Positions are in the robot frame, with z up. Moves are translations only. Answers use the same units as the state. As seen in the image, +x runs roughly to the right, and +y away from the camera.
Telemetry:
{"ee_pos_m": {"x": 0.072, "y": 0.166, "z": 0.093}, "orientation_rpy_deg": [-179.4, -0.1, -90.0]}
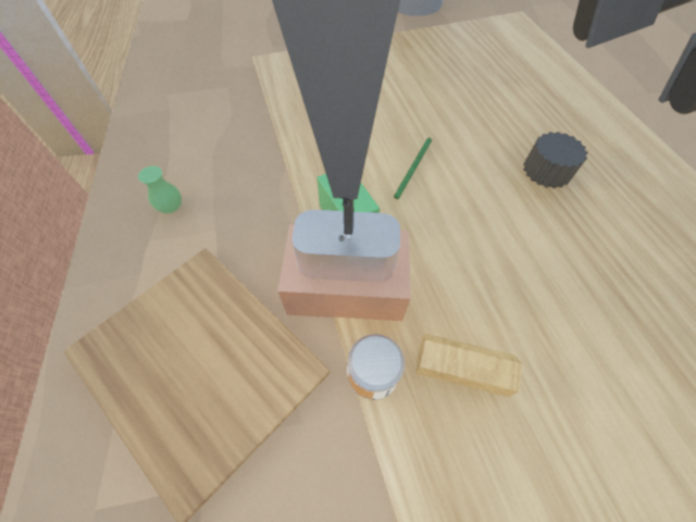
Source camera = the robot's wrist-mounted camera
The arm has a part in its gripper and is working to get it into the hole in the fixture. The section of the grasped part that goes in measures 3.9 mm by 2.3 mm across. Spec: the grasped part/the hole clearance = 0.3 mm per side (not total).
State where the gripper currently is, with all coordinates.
{"x": 0.072, "y": 0.166, "z": 0.093}
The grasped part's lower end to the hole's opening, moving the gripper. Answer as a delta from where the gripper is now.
{"x": -0.003, "y": 0.000, "z": -0.002}
